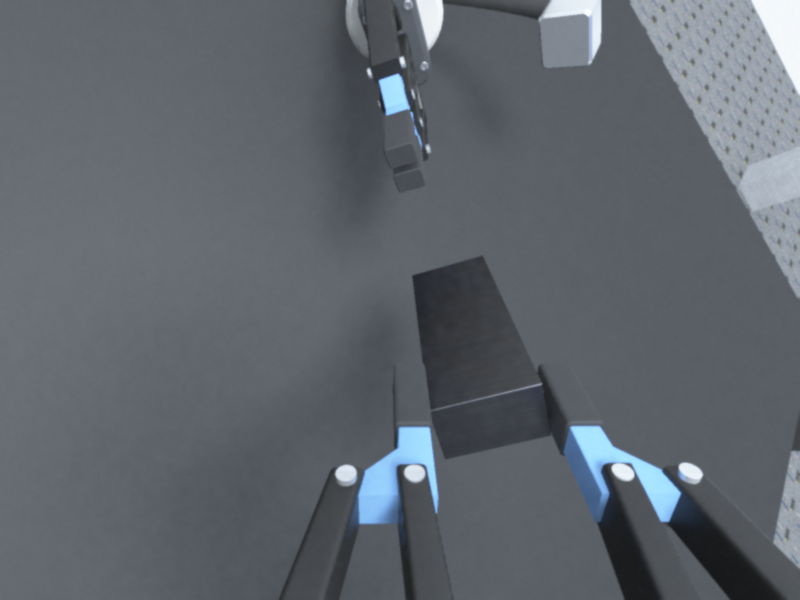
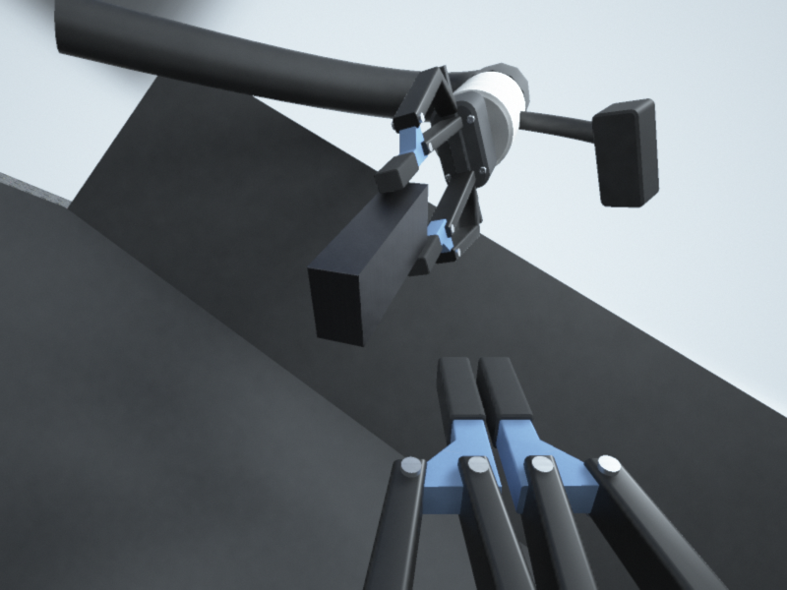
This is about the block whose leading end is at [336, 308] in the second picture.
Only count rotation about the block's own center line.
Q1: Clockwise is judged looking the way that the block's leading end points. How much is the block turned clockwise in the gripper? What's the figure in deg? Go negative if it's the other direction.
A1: -17
